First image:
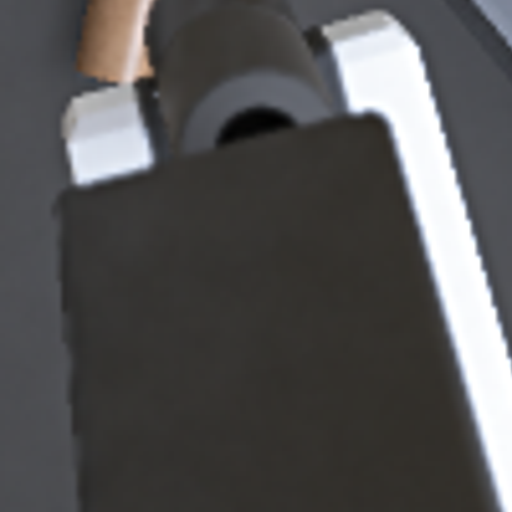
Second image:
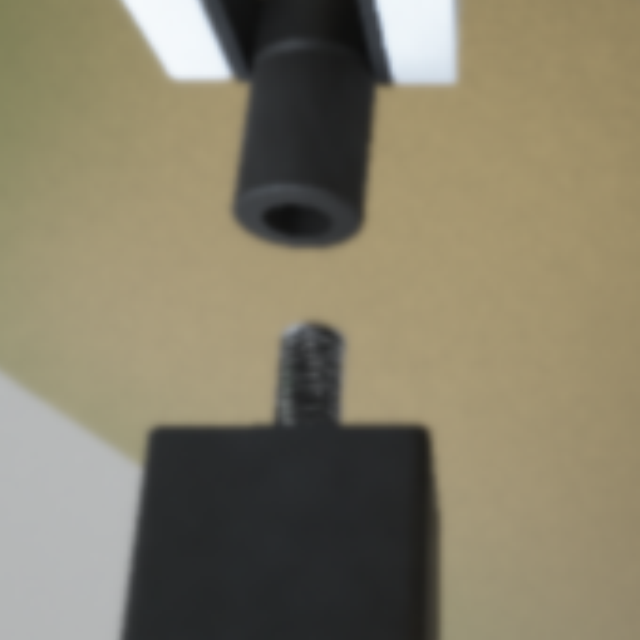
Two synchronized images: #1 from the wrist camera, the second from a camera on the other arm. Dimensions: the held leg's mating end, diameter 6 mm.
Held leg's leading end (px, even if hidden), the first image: (240, 201)
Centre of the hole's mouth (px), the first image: (259, 149)
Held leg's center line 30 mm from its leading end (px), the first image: (281, 420)
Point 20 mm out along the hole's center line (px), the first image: (294, 248)
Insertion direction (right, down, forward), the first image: [-0.06, -0.43, 0.90]
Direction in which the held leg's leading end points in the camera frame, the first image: [-0.03, -0.53, 0.85]
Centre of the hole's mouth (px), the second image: (297, 221)
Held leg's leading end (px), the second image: (313, 337)
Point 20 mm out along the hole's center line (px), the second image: (272, 428)
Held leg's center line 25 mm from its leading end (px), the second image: (293, 615)
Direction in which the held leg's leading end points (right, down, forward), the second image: [0.00, -0.80, 0.59]
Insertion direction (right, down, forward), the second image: [0.05, -0.86, 0.51]
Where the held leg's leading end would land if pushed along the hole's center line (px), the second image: (325, 226)
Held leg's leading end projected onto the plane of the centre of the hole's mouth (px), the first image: (223, 148)

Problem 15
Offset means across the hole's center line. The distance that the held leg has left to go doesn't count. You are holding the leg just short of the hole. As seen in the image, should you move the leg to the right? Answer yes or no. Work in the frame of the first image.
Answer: Yes

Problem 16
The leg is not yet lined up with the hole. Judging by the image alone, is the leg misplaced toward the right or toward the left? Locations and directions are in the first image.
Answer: Toward the left

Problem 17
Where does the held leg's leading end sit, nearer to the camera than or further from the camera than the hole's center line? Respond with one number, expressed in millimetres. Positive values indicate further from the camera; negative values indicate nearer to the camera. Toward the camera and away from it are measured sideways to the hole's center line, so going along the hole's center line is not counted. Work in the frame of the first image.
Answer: -1.0

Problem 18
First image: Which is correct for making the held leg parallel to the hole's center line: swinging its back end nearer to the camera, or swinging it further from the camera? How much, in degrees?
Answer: Nearer, 5 degrees

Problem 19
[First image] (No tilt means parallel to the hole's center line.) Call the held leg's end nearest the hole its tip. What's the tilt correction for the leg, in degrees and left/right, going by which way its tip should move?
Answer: 3° left

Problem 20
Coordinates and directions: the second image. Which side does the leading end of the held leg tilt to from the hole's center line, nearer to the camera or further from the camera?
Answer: Further
